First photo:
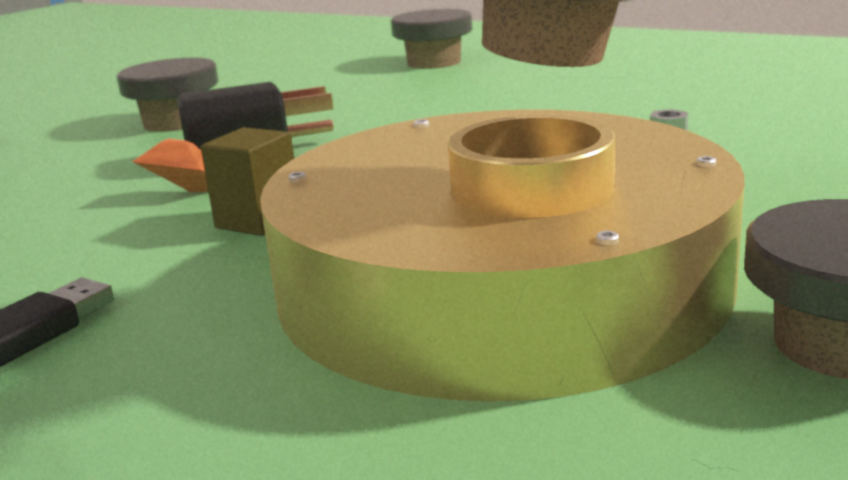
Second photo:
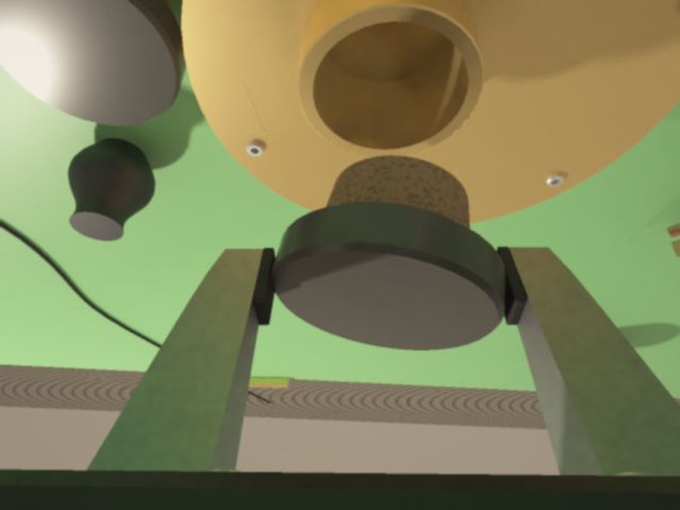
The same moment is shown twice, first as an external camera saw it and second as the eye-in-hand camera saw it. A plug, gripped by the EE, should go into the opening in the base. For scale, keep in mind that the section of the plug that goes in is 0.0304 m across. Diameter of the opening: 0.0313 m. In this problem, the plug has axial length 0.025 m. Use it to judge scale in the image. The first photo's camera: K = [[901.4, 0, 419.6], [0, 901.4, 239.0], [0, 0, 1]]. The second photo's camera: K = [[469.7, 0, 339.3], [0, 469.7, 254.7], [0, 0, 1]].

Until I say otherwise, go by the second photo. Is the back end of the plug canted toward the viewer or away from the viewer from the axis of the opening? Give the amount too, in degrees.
0 deg
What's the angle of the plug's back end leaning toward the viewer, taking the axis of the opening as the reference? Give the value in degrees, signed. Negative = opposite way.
0
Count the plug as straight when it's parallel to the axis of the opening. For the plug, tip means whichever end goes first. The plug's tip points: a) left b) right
b
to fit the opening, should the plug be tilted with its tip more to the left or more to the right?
left
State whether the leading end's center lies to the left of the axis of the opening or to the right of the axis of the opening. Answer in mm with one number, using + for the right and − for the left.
0.5
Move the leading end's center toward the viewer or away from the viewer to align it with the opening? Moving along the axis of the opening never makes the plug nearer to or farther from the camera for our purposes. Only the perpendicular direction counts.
Toward
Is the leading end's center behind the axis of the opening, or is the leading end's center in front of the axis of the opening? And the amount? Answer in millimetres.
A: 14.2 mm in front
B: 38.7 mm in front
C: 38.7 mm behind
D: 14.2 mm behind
D
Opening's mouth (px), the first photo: (530, 136)
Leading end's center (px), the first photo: (542, 49)
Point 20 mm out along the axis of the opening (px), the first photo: (527, 47)
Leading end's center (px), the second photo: (399, 202)
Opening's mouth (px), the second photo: (389, 94)
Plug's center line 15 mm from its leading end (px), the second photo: (389, 263)
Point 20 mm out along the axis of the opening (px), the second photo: (394, 168)
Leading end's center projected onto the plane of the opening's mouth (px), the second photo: (395, 144)
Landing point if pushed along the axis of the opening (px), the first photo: (543, 119)
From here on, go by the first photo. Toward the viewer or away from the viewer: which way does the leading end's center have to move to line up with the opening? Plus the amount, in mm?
13.9 mm toward
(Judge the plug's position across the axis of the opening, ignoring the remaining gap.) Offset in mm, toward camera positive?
-13.9 mm
